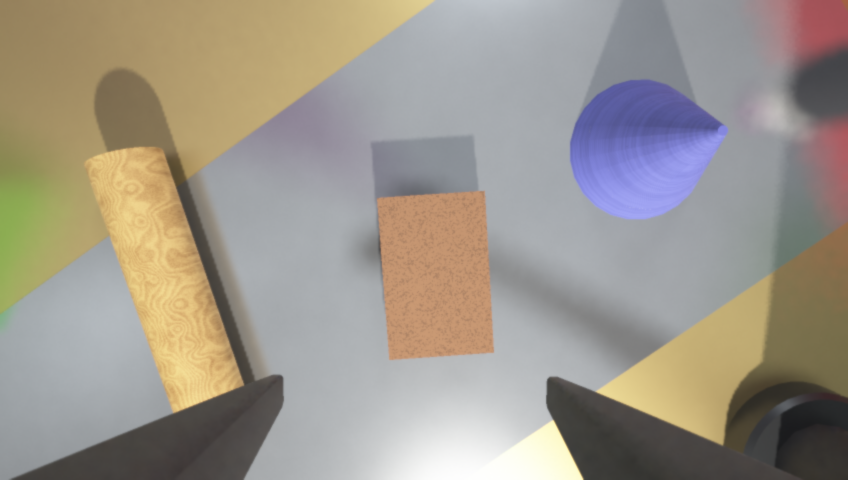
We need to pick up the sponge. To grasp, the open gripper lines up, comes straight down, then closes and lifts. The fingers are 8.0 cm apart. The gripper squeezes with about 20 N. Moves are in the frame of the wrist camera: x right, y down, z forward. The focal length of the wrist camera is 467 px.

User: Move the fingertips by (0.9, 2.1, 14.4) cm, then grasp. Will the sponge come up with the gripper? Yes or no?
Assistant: Yes

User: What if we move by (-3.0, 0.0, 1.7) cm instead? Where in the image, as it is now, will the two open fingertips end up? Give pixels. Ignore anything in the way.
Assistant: (210, 373) and (445, 375)

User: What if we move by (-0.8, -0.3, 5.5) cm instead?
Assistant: (304, 339) and (493, 341)

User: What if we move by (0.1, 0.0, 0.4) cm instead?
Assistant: (289, 385) and (546, 387)

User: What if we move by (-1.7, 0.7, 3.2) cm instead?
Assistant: (263, 380) and (477, 381)
